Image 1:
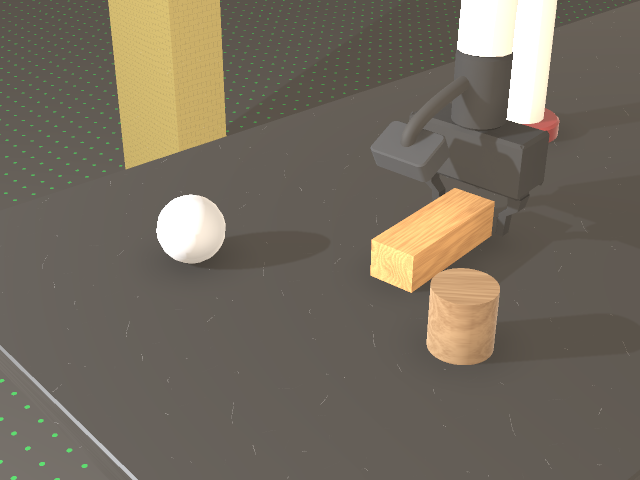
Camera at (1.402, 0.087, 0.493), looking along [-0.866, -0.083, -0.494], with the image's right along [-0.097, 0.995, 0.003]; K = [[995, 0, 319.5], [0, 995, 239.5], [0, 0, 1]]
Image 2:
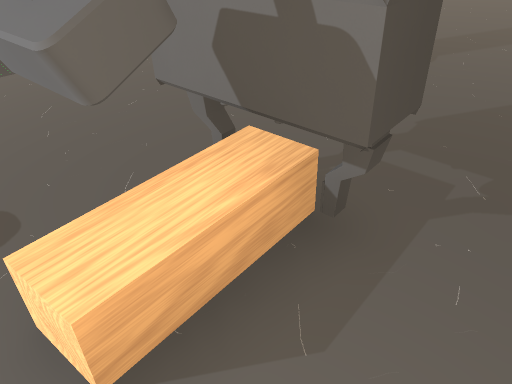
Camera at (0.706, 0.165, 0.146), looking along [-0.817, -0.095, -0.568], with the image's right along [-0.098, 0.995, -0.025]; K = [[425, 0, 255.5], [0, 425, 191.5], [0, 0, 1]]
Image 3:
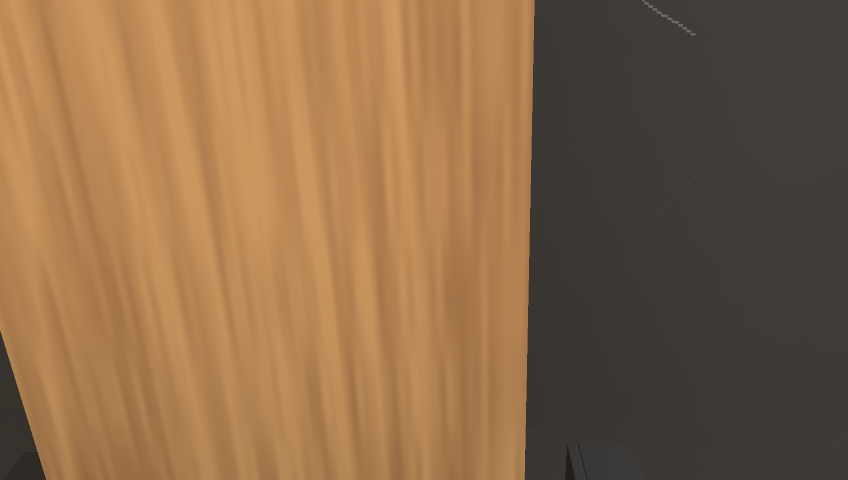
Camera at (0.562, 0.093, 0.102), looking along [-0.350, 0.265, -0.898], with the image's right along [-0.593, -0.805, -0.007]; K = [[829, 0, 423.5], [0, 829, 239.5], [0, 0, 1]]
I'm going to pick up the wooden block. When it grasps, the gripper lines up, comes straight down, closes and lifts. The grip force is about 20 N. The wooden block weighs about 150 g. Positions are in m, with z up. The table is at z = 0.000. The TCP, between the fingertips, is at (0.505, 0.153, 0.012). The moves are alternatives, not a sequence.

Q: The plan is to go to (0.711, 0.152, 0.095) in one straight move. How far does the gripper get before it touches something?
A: About 0.018 m

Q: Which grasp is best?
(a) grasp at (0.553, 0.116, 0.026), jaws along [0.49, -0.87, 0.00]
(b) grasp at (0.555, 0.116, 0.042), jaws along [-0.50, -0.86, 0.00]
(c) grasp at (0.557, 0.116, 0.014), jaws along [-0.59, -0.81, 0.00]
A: (c)

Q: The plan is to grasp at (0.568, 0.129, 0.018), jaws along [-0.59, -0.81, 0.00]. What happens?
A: A finger hits the wooden block on the way in.

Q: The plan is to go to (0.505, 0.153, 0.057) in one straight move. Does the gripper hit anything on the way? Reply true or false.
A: false

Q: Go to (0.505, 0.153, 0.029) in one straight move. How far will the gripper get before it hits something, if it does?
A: All the way

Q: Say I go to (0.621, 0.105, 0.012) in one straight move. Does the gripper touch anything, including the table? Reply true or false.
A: true
